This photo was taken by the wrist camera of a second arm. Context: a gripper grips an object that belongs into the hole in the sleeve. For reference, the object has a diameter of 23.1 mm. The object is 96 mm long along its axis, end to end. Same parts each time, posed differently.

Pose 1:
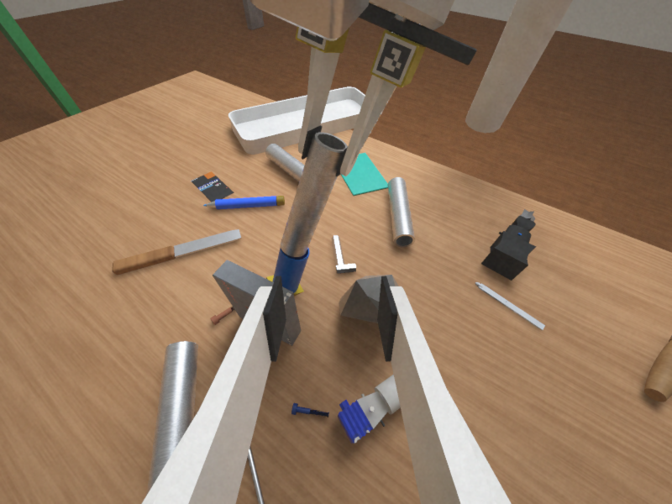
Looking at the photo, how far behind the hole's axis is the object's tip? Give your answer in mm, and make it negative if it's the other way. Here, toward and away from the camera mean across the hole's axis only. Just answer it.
-0.2

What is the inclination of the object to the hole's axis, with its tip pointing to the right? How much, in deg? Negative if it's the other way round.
-3

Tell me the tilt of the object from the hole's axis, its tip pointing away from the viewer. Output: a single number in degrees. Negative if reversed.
1

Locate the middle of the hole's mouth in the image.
(295, 249)

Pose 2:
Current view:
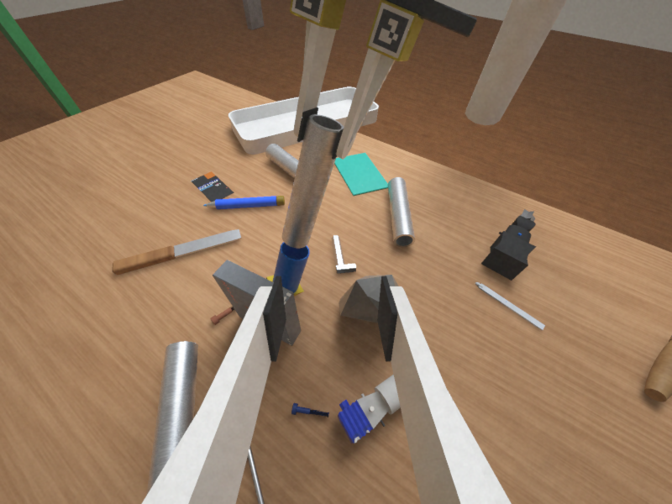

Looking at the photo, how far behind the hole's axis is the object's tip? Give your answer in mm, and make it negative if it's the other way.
1.6

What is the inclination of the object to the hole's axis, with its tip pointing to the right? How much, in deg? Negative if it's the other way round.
0

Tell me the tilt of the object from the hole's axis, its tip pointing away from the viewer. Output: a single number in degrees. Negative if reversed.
0

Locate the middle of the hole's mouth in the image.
(295, 249)

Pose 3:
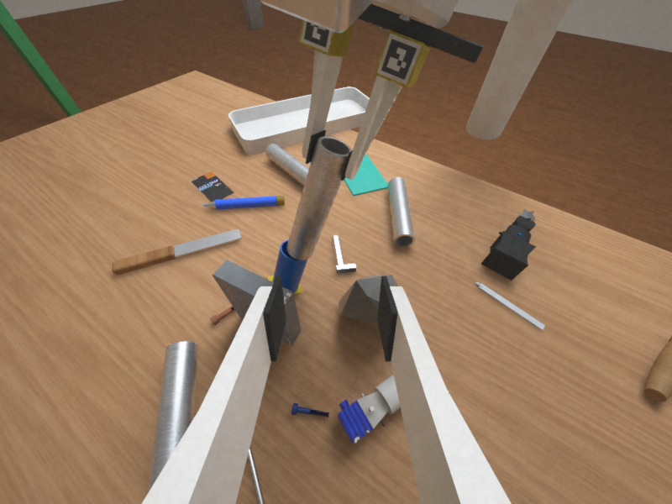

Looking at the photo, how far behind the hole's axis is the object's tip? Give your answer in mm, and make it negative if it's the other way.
-1.1

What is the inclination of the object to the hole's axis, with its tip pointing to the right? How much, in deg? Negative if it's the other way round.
-1

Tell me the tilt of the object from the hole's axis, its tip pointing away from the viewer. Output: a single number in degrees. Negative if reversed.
3

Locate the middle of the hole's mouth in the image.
(295, 249)

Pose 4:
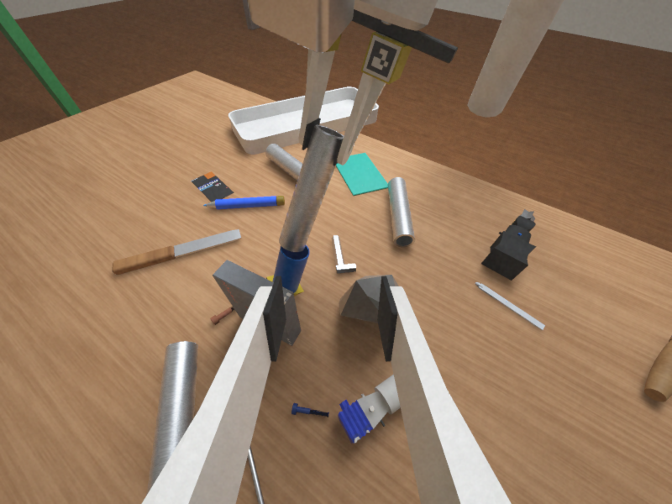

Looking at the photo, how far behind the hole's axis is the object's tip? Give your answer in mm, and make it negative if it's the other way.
3.7

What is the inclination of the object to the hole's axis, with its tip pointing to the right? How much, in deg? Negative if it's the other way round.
-3

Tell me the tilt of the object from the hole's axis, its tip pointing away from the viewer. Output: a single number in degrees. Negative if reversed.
-10

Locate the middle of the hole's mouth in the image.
(295, 249)
